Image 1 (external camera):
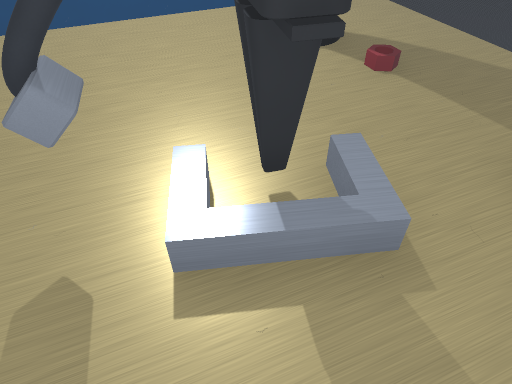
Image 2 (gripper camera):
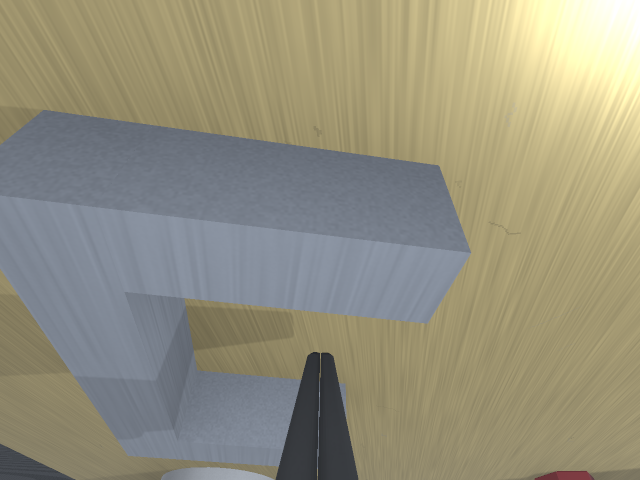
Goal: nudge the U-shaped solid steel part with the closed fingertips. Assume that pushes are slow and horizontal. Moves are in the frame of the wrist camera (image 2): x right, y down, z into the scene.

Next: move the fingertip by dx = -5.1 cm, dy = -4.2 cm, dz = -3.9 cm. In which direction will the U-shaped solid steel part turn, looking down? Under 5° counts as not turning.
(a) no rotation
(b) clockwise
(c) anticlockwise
c
